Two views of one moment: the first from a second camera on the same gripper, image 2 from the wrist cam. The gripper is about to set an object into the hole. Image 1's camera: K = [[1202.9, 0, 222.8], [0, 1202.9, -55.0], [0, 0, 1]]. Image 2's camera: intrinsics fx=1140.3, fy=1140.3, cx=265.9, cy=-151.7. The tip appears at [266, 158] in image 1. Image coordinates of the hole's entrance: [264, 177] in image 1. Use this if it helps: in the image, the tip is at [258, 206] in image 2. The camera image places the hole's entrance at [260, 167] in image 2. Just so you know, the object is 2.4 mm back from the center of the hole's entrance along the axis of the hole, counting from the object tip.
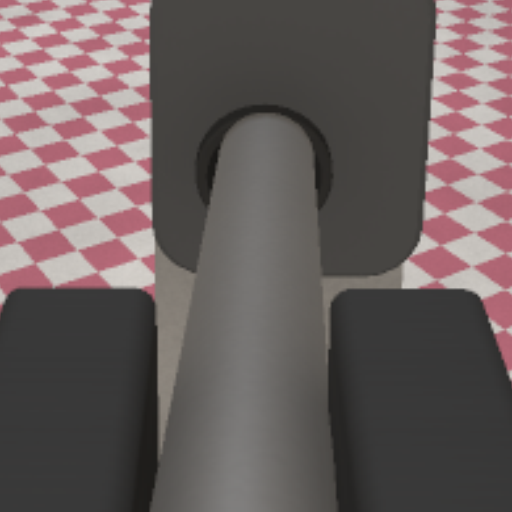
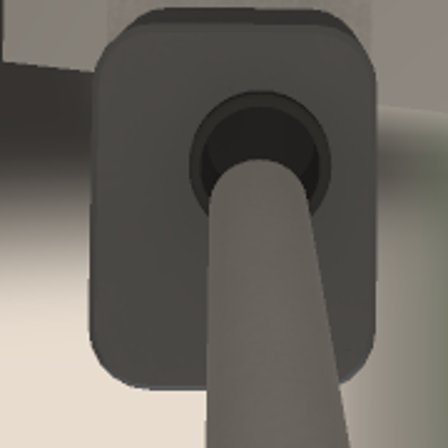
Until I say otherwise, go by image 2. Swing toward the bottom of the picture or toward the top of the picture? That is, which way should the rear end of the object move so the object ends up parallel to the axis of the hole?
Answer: up
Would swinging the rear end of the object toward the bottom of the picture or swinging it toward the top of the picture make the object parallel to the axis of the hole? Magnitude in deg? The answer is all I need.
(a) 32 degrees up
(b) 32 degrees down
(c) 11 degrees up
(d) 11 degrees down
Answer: c
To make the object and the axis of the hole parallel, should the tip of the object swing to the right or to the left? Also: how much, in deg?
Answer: 2 degrees right
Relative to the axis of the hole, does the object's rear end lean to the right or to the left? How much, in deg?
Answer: 2 degrees right
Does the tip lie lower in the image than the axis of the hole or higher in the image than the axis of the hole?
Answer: lower
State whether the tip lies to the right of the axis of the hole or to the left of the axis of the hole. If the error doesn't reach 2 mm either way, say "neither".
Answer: neither
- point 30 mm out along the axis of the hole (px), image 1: [270, 336]
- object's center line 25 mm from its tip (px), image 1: [261, 239]
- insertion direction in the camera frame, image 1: [0.01, -0.30, 0.95]
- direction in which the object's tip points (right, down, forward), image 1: [0.05, -0.12, 0.99]
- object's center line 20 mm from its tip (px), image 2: [266, 304]
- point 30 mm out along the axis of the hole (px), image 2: [258, 249]
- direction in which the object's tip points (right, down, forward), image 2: [-0.04, -0.14, 0.99]
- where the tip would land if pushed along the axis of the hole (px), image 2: [258, 200]
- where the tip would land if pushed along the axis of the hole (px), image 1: [265, 148]
